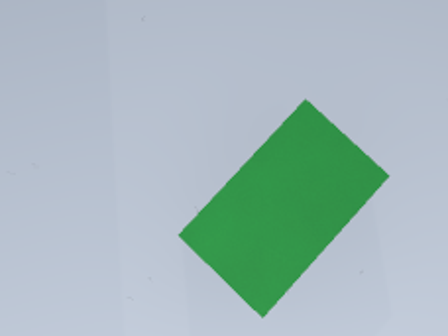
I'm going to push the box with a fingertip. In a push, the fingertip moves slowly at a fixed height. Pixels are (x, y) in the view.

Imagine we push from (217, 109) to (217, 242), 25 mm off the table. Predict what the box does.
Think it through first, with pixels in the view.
In the view, it goes mostly down.
The center of mass is at (280, 206).
The push's line passes left of the center of mass.
Pushing down, left of the center of mass, turns it counterclockwise.
Answer: It slides, and turns counterclockwise by about 25° (seen from above).
